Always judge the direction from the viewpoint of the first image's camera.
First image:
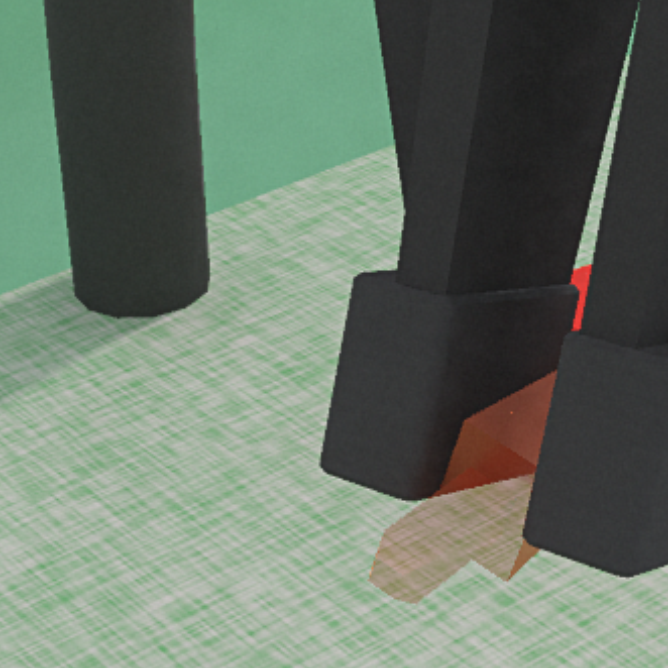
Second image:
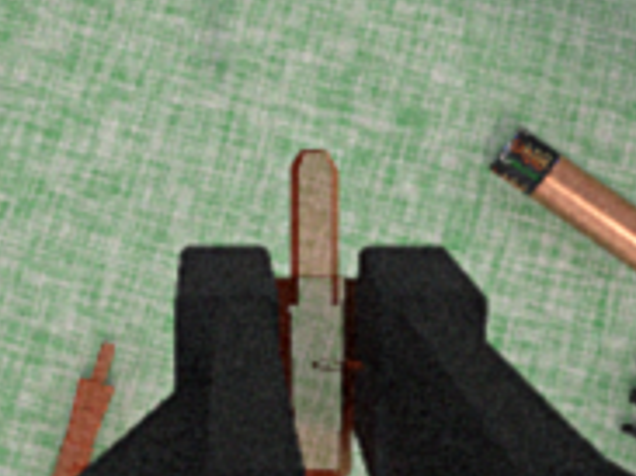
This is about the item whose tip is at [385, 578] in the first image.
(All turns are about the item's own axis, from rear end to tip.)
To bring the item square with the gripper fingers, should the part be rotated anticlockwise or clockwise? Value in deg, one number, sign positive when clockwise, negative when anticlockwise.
-16.8
